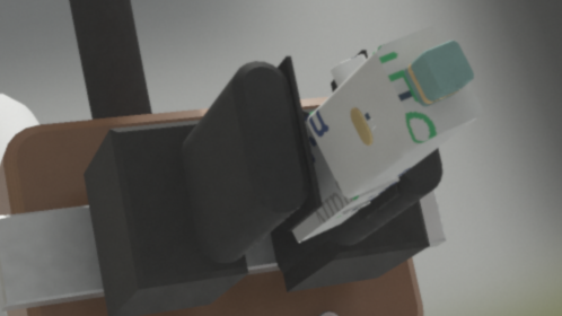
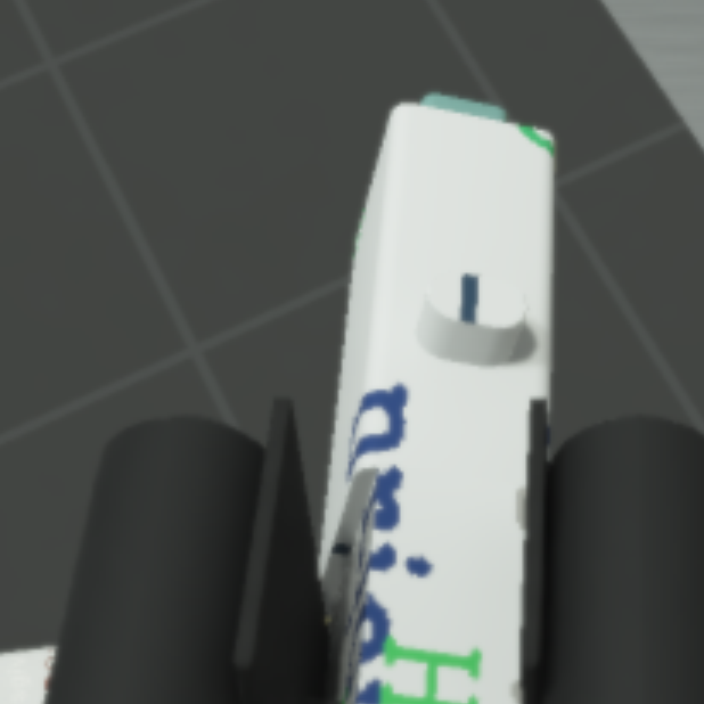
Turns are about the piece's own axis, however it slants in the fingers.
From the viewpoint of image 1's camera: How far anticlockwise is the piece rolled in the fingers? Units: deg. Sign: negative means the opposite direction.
16

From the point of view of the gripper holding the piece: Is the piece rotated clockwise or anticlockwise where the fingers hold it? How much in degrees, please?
Clockwise, 16 deg

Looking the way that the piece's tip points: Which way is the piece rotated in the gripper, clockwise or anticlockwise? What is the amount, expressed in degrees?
Clockwise, 16 deg

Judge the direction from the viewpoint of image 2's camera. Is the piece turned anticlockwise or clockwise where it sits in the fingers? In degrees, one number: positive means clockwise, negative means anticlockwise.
16
